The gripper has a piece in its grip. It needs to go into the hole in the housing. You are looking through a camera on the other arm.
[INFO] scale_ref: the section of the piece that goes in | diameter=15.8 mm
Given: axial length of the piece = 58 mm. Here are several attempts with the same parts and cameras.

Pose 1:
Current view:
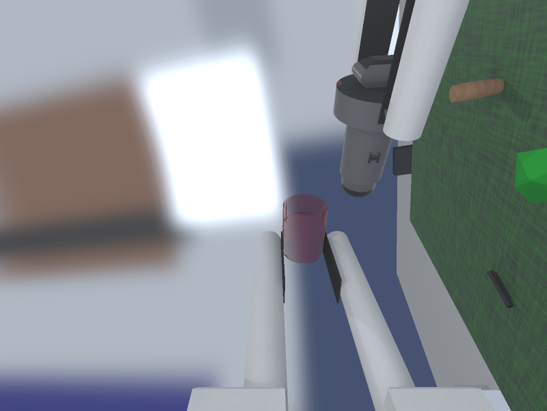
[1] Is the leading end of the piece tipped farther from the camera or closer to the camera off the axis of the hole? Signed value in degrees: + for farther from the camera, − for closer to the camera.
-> 10.4

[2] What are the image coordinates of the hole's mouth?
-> (305, 205)

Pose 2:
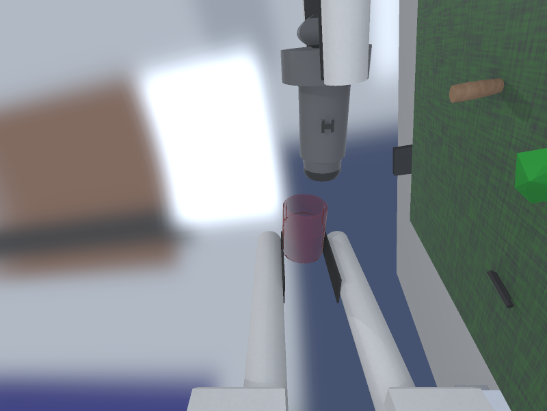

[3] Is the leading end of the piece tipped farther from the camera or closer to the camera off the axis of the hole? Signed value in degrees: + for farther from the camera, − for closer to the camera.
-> -0.8

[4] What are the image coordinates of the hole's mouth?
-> (305, 205)

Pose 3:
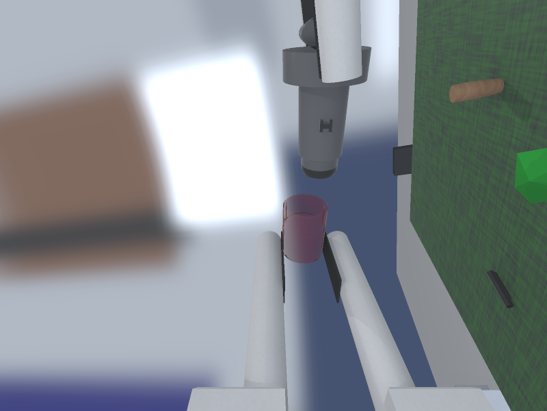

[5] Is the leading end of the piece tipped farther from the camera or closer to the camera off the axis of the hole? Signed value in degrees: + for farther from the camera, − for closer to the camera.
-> 0.7

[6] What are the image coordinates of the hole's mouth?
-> (305, 205)

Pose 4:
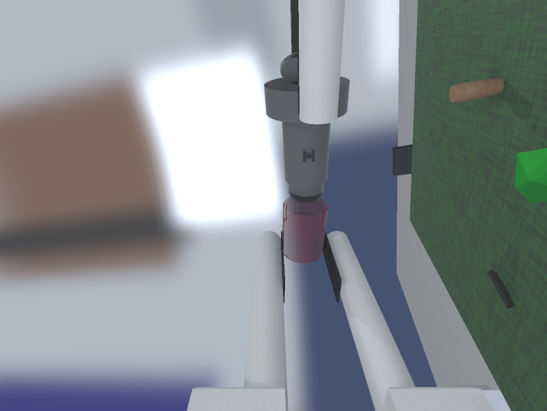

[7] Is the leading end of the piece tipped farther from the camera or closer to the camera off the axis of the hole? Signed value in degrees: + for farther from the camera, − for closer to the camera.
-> 1.4

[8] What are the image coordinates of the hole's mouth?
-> (305, 205)

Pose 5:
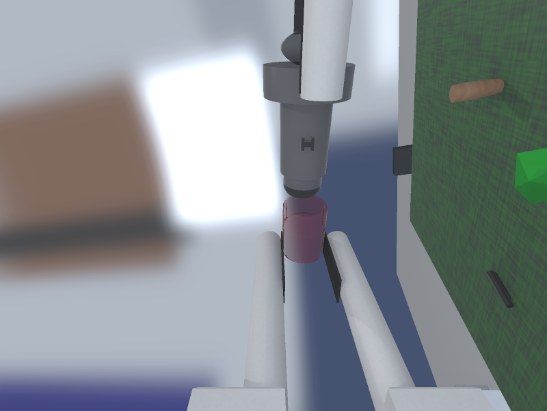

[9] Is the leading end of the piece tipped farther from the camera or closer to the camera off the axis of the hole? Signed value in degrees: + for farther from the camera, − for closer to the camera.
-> -1.5

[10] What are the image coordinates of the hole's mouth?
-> (305, 205)

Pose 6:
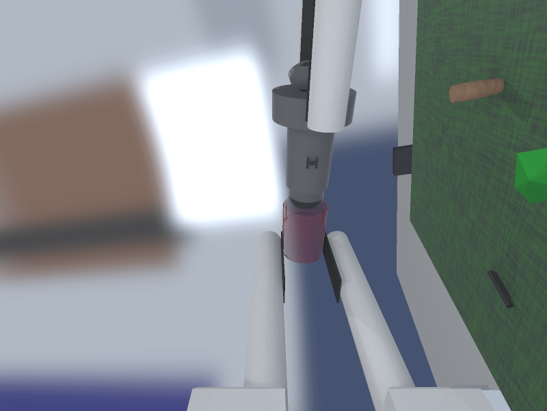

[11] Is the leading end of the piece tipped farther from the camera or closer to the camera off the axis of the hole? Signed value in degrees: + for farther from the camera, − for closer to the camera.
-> 0.0

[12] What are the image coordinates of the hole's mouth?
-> (305, 205)

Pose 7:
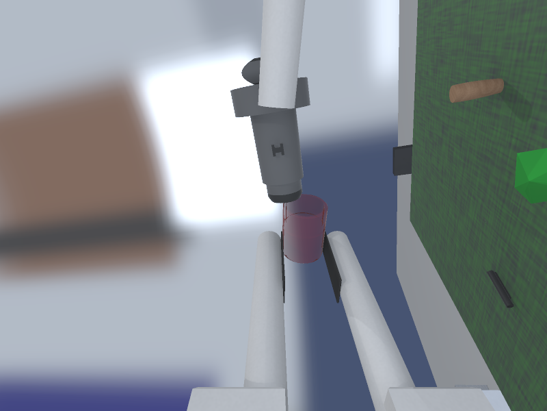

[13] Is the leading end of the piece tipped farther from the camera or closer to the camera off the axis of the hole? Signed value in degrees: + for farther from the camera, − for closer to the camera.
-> -10.9

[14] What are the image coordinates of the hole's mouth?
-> (305, 205)

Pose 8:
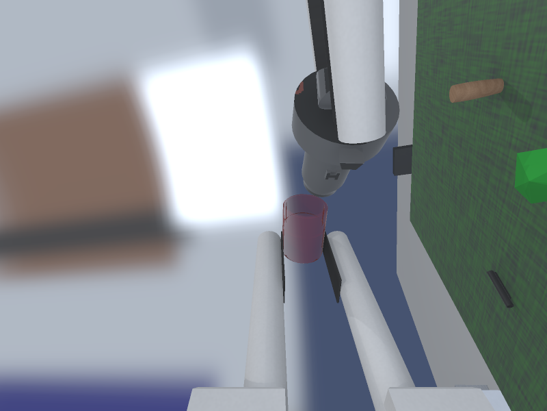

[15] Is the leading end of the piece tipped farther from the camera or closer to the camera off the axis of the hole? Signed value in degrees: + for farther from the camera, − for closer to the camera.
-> 31.8

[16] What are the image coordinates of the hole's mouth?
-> (305, 205)
